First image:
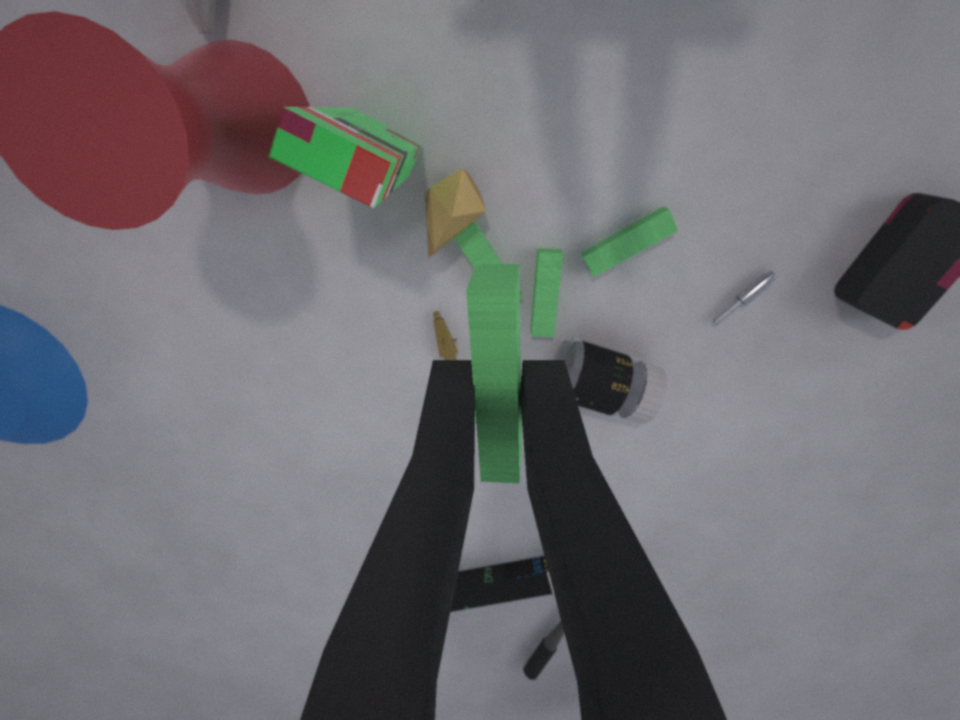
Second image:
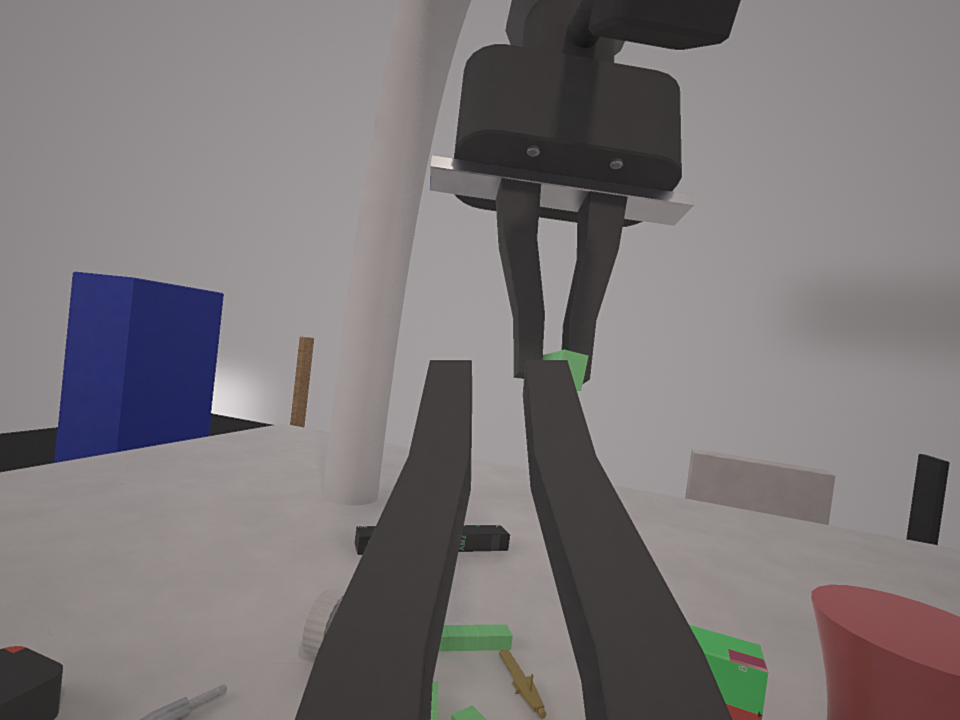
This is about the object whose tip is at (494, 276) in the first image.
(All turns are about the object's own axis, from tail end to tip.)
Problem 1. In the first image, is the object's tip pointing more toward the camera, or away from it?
toward

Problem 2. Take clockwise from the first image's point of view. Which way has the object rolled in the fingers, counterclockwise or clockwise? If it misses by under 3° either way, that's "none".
clockwise

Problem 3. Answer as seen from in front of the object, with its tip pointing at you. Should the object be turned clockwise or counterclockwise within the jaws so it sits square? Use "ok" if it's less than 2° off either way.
counterclockwise

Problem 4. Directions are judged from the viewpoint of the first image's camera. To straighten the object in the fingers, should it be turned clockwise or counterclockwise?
counterclockwise

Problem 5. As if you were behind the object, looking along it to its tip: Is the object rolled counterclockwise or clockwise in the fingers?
counterclockwise
